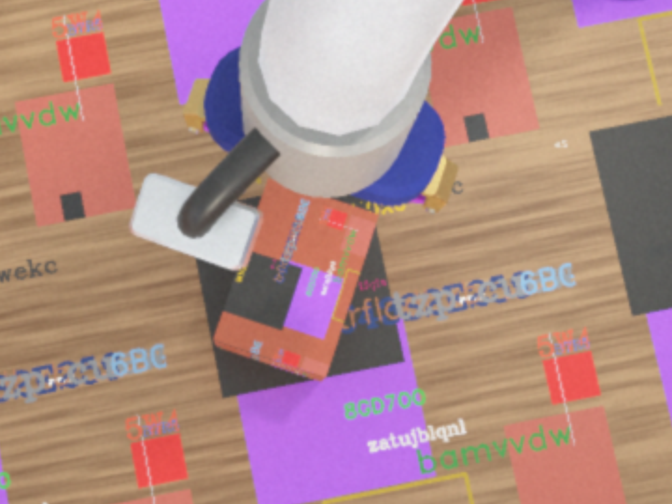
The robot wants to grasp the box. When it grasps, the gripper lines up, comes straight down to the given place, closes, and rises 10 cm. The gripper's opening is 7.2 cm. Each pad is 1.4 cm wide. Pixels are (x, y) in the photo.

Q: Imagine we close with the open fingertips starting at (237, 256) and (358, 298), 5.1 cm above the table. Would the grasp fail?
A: No.
